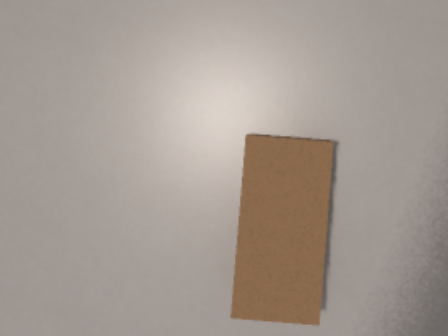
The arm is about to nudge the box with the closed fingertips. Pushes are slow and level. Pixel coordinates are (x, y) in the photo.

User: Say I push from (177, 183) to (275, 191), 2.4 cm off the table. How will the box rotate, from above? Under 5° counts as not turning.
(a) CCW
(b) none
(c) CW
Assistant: c
